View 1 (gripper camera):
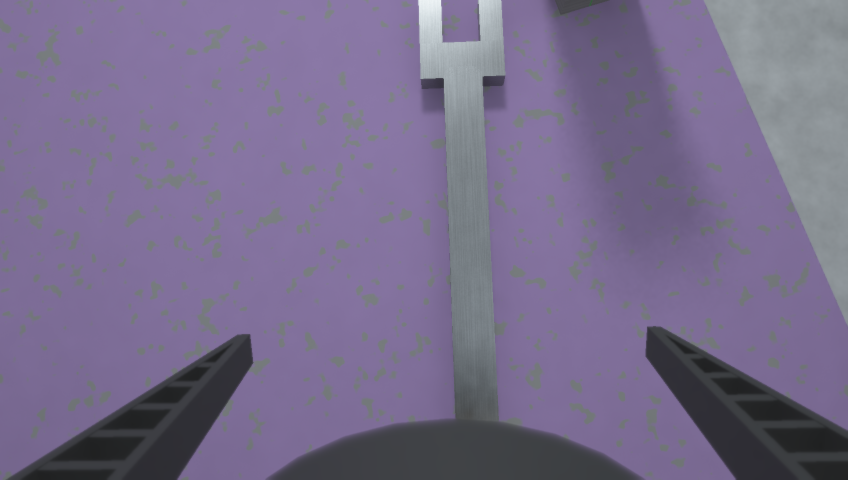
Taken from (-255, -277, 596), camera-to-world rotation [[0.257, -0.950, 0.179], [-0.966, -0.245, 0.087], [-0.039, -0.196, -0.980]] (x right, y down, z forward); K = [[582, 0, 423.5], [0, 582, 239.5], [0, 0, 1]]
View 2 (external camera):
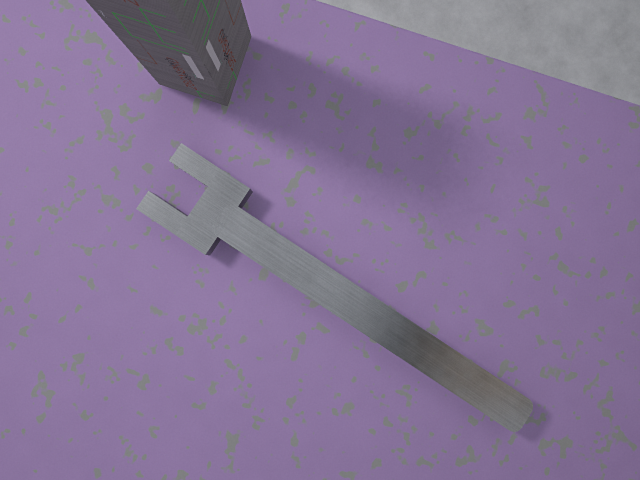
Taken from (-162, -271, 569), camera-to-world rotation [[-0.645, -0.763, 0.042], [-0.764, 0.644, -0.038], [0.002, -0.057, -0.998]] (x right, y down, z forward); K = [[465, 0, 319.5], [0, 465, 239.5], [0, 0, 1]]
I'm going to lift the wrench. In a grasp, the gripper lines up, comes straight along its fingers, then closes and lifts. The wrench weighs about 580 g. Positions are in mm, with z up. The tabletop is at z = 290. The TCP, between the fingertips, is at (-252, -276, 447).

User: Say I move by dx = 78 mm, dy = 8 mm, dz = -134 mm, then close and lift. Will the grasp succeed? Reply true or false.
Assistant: false
